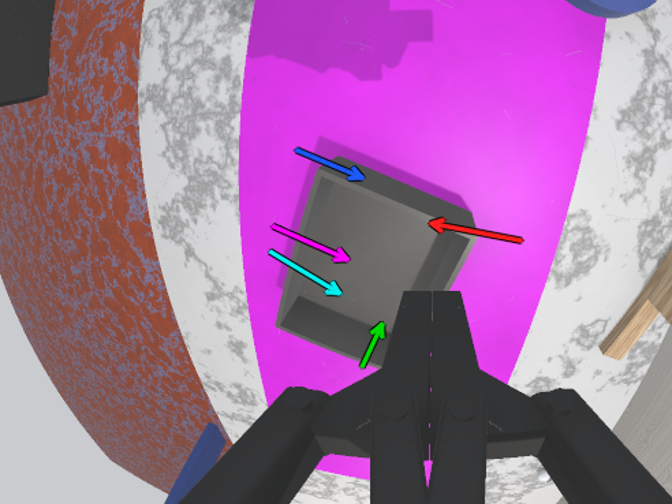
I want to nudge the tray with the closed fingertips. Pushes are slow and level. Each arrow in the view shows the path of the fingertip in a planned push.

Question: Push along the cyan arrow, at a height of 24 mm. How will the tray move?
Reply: It slides, and turns counterclockwise by about 30° (seen from above).
